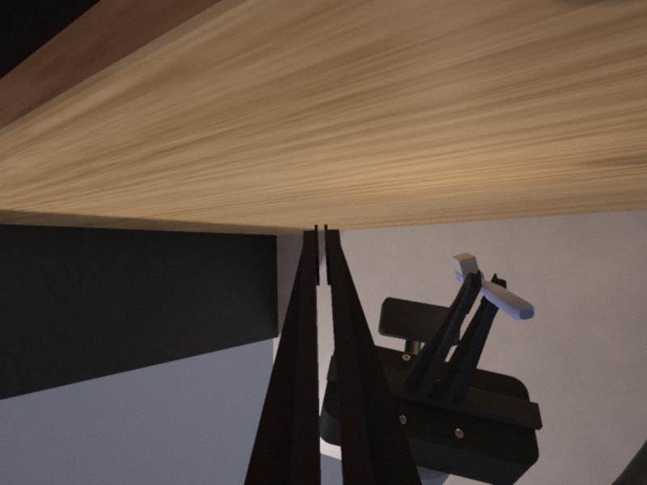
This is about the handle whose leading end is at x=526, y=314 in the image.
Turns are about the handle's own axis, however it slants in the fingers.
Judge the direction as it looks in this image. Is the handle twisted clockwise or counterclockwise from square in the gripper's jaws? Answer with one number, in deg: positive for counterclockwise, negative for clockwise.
29
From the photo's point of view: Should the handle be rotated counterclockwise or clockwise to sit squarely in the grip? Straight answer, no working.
Clockwise
